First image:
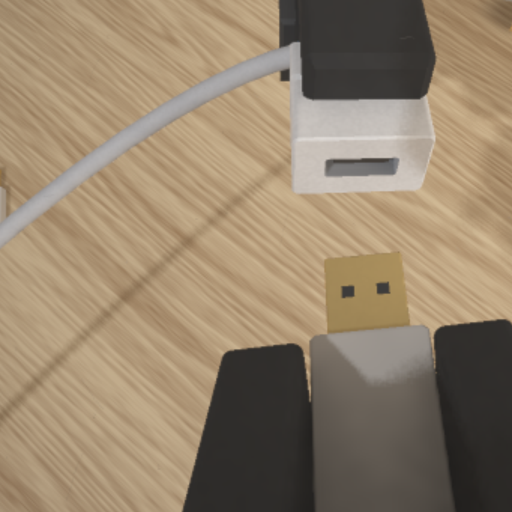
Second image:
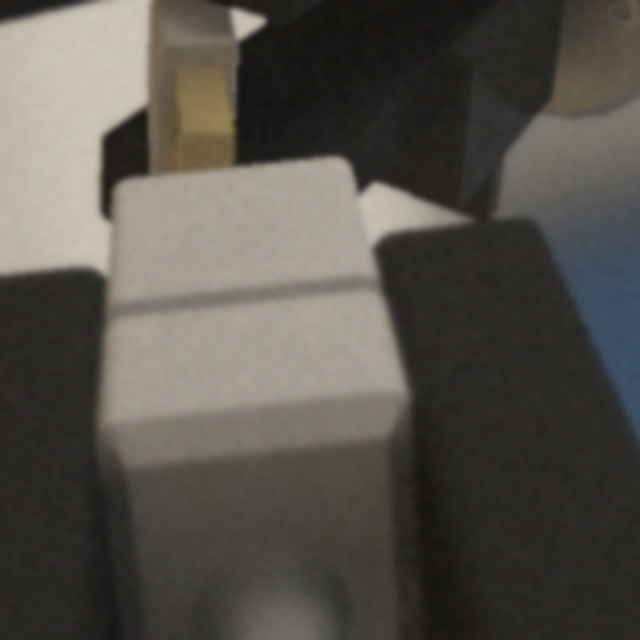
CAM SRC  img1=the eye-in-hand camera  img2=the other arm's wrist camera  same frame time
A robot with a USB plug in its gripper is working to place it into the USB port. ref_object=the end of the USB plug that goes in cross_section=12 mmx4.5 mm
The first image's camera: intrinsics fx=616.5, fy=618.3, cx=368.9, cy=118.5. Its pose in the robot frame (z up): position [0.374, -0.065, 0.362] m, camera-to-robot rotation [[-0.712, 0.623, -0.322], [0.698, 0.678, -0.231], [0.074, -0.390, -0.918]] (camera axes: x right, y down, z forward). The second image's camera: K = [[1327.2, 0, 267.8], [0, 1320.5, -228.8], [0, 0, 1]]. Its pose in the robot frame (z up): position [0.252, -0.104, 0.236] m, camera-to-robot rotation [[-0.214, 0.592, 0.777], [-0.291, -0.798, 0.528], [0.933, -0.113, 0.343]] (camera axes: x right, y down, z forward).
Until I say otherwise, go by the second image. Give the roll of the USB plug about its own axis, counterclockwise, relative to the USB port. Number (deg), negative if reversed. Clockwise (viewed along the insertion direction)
8
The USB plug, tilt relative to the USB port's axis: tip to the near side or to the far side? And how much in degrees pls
1° to the near side
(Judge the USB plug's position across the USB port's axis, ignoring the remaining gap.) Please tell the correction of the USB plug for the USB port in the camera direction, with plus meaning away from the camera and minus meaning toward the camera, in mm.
-1.1 mm
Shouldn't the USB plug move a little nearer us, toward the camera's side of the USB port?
Yes
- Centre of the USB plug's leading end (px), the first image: [363, 260]
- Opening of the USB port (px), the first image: [361, 167]
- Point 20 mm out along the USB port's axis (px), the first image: [374, 275]
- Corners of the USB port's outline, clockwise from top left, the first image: [325, 159], [400, 157], [396, 175], [324, 177]
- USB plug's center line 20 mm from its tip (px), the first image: [374, 395]
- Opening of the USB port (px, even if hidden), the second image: [244, 314]
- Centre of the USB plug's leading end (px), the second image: [204, 199]
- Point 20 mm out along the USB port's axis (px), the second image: [230, 159]
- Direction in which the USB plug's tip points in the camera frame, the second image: [0.11, 0.25, -0.96]
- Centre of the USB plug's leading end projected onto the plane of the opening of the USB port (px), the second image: [211, 331]
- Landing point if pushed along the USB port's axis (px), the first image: [354, 175]
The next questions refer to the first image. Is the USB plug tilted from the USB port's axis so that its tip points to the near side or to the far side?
Near side
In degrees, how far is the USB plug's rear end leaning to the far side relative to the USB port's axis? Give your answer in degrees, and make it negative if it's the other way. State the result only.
2
